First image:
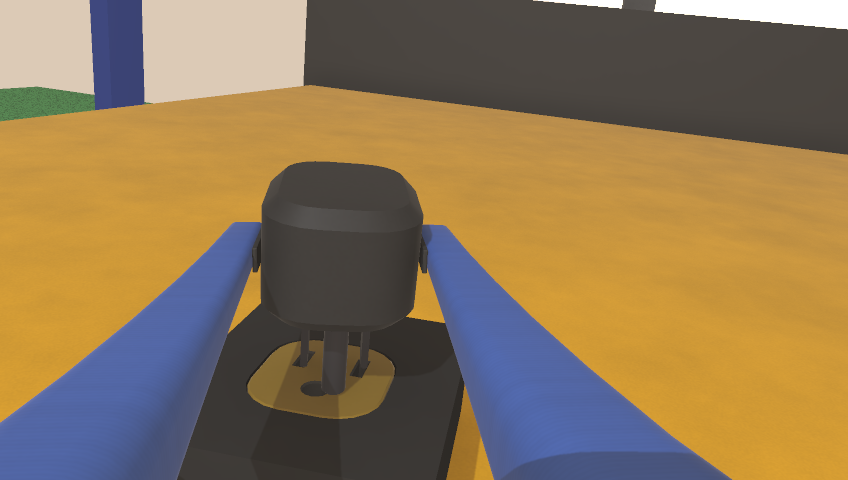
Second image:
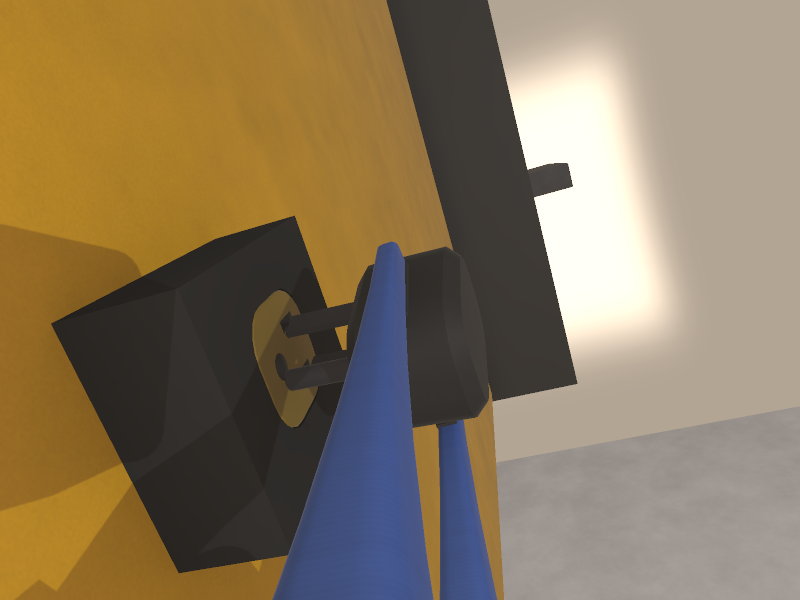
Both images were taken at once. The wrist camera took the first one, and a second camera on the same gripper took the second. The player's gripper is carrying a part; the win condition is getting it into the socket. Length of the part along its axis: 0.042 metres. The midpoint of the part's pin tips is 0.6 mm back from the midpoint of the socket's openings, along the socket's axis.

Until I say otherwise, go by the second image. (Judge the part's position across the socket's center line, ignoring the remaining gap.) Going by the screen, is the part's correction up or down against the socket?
The correction is up on the screen.

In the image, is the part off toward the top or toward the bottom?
Bottom

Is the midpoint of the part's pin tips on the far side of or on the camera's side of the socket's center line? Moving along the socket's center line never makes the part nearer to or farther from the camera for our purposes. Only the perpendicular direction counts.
far side

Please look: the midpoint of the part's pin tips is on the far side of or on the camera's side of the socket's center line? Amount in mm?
far side, 1 mm

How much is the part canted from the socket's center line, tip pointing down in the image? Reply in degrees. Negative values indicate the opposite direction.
-2

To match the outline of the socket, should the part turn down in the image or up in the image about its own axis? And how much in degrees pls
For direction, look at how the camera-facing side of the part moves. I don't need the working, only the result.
up, 16°

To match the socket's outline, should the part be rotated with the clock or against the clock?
with

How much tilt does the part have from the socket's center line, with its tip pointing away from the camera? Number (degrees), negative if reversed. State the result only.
3
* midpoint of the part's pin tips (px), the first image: (333, 373)
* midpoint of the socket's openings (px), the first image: (324, 374)
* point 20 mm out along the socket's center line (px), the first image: (329, 286)
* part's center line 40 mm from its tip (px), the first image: (344, 191)
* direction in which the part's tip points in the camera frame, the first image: [-0.10, 0.93, 0.35]
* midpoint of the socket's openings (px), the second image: (289, 355)
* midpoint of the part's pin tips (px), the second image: (295, 362)
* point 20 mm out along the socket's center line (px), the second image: (373, 335)
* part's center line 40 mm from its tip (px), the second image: (467, 327)
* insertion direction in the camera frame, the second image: [-0.95, 0.24, 0.19]
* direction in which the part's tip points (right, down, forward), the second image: [-0.95, 0.21, 0.24]
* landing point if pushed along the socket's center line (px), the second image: (292, 363)
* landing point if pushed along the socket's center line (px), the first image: (333, 376)
